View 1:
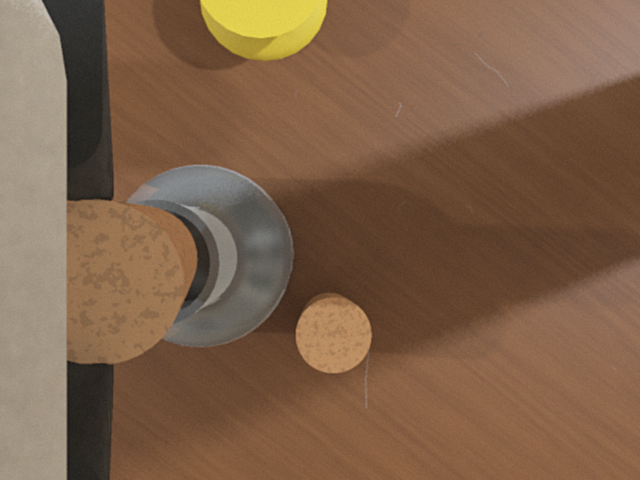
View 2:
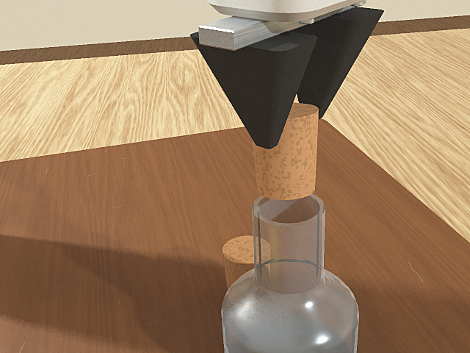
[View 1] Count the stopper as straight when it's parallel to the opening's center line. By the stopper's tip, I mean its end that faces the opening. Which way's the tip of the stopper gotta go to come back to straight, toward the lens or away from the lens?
Toward
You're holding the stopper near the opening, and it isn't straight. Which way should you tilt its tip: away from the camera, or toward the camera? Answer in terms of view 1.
toward
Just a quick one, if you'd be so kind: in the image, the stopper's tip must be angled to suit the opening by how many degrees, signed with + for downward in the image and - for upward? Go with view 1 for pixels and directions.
+5.6°
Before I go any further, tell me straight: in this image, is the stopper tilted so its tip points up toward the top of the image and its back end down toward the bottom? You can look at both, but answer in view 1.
Yes
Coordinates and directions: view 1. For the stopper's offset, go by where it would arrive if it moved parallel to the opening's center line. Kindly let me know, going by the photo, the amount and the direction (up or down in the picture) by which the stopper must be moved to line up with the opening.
Down, 1.4 mm
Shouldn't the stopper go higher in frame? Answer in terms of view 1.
No
